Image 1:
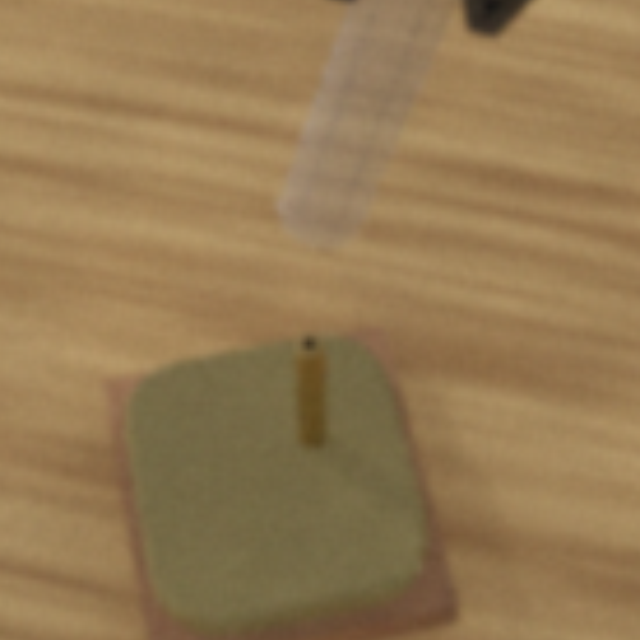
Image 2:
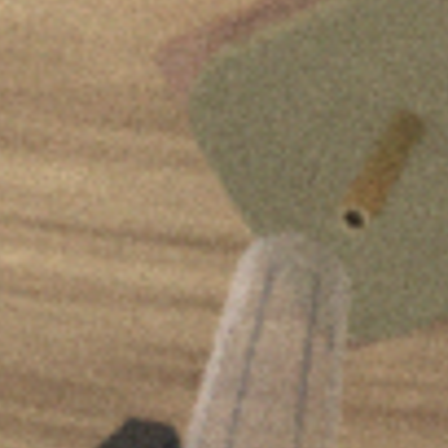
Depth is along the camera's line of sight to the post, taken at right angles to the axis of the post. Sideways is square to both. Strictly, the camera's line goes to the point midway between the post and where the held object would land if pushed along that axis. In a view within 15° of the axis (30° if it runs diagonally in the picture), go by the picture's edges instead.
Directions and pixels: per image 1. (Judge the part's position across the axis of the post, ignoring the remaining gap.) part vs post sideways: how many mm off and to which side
1.5 mm, right
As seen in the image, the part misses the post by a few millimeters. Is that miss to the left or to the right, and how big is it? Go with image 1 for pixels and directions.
To the right, 1.5 mm
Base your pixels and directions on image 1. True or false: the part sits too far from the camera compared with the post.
True
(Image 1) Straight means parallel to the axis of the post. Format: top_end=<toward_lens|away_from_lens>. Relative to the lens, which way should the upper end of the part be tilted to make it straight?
top_end=toward_lens
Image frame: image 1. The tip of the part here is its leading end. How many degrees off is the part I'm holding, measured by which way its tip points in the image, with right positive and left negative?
-15°
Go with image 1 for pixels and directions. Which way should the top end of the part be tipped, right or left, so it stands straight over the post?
It should be tipped left.
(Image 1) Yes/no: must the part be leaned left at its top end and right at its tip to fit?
yes
